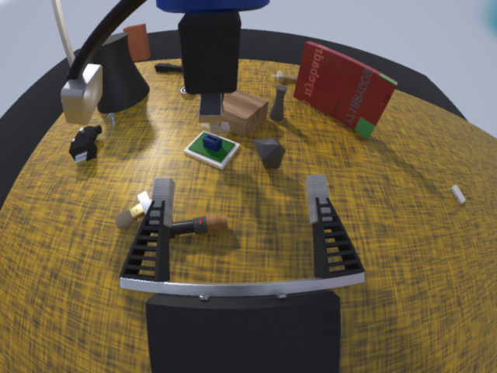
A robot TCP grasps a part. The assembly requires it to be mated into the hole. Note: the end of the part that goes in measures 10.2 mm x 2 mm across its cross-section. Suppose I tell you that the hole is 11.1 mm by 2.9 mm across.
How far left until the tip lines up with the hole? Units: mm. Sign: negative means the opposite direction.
+3.6
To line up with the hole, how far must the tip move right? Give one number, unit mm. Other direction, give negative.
-3.6
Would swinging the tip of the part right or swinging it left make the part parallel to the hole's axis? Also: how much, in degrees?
Can't tell exactly from this view: probably between 10° left and 23° right. A closer look or another angle would help.
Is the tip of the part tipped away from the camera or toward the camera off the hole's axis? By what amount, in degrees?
Unclear from this view: somewhere between 9° toward and 24° away. A closer look or another angle would help.
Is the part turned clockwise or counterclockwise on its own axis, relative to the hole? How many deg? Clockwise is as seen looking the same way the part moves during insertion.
Hard to tell from this view: somewhere between 12° counterclockwise and 49° counterclockwise. I'd look again from closer, or from another side.
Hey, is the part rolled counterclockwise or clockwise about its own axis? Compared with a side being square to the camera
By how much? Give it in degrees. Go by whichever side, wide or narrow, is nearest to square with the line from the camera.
Unclear from this view: somewhere between 48° clockwise and 11° clockwise. I'd look again from closer, or from another side.
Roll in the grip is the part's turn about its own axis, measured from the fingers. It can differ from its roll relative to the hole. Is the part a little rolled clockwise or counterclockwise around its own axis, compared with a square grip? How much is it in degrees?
Can't tell exactly from this view: probably between 22° clockwise and 15° counterclockwise. I'd look again from closer, or from another side.
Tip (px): (215, 137)
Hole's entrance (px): (212, 138)
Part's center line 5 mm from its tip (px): (215, 134)
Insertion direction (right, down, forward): [-0.06, 0.58, 0.82]
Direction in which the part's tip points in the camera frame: [-0.08, 0.51, 0.86]
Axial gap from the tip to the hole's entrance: 0.8 mm
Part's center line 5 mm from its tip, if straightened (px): (215, 134)
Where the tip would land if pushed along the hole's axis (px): (215, 138)
